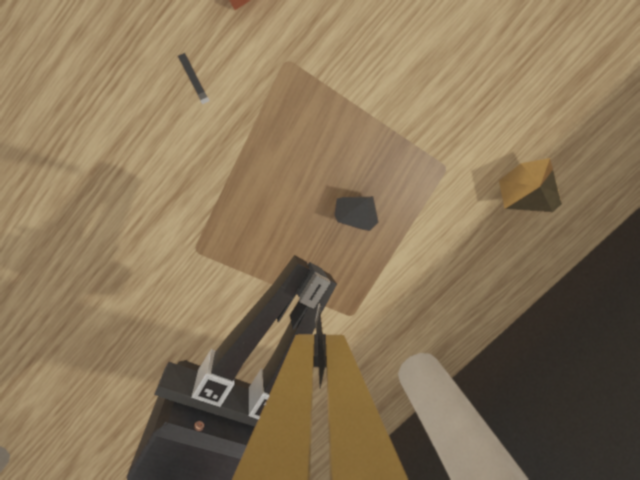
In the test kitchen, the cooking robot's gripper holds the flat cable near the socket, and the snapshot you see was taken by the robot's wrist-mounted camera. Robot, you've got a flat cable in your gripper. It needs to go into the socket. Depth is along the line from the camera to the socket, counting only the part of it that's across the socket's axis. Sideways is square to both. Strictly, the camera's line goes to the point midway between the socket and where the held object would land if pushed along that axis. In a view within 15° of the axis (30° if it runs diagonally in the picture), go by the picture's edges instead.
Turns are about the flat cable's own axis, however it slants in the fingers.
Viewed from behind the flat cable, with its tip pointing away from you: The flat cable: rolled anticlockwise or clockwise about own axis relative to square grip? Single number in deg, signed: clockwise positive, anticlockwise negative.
11
